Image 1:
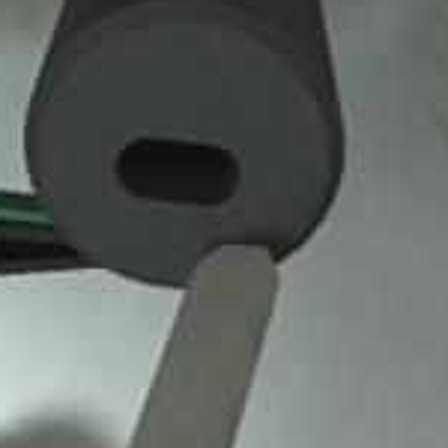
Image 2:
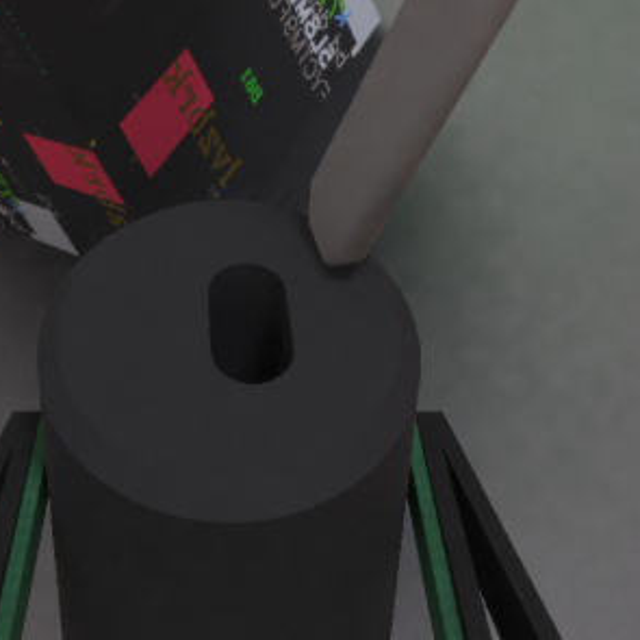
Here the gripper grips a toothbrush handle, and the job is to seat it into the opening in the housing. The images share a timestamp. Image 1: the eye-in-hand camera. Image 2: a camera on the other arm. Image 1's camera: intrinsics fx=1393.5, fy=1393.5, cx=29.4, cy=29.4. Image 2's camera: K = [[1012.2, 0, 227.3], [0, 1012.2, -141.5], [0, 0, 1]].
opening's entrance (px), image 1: (177, 172)
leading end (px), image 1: (244, 252)
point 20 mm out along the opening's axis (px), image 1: (170, 260)
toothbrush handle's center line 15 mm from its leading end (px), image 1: (212, 348)
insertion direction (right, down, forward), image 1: [0.13, -0.34, 0.93]
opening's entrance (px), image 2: (249, 319)
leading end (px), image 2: (325, 240)
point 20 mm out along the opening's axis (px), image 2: (253, 150)
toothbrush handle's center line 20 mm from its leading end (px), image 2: (396, 111)
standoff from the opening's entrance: 1 mm
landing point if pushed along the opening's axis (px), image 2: (324, 250)
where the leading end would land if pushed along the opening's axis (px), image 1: (244, 247)
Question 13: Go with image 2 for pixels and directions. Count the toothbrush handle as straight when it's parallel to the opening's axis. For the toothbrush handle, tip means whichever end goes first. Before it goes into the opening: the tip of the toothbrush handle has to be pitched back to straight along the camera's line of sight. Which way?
Toward the lens
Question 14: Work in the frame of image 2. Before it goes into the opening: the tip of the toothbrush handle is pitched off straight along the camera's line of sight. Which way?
Away from the lens
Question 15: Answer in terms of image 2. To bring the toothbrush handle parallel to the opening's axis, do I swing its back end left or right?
left
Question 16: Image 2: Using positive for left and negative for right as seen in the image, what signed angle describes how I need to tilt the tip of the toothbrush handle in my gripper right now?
-17°
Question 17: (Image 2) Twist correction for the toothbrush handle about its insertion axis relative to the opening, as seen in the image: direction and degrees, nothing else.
clockwise 15°
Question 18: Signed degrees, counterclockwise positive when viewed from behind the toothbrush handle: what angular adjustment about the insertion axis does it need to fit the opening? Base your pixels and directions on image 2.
-15
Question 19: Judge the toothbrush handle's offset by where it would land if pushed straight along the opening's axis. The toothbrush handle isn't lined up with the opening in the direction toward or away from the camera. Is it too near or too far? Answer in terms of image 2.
Too far
